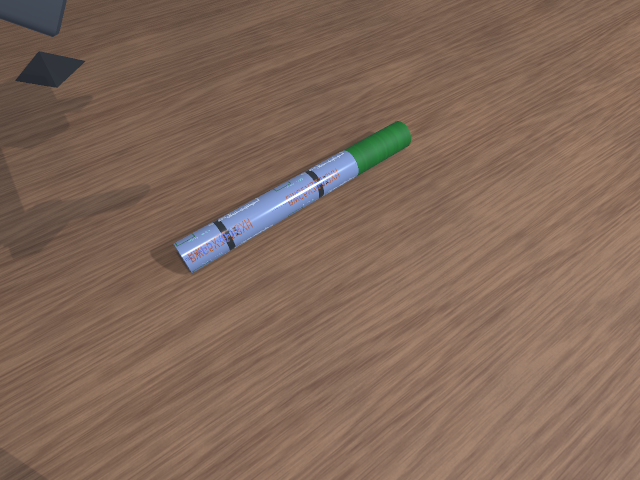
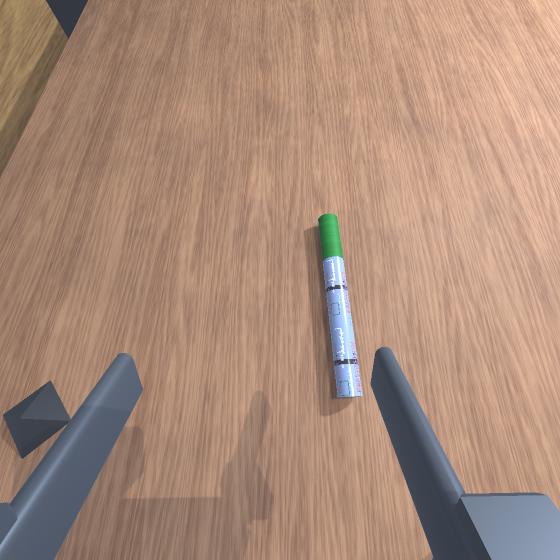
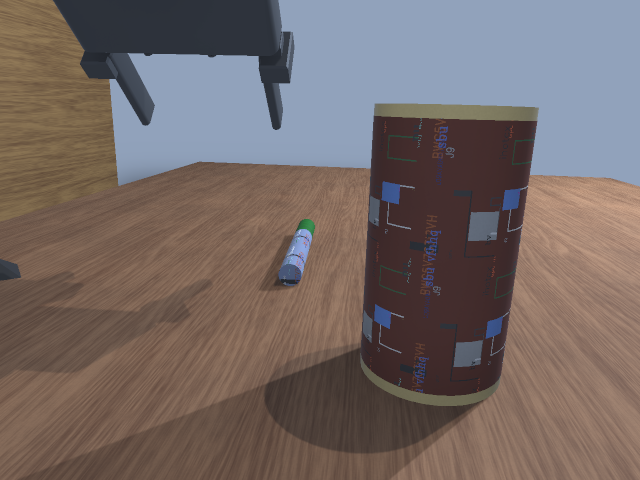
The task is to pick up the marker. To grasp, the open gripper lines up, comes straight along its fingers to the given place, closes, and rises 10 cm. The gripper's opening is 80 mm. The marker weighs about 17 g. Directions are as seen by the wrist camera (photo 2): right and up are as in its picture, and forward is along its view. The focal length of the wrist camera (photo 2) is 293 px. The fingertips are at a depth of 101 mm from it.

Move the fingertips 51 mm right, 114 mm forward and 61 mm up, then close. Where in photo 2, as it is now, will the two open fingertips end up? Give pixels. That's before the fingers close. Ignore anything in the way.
(283, 240) and (393, 237)

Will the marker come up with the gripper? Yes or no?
No

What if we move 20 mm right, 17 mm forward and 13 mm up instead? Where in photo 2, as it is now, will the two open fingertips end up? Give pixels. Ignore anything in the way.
(209, 325) and (409, 321)

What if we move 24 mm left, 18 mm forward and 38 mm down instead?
(100, 451) and (297, 447)

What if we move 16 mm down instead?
(139, 418) and (371, 413)

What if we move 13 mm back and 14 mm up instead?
(118, 340) and (385, 333)

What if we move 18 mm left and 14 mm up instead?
(88, 332) and (320, 327)

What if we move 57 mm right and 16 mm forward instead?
(300, 359) and (501, 354)

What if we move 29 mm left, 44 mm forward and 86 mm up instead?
(123, 171) and (284, 166)
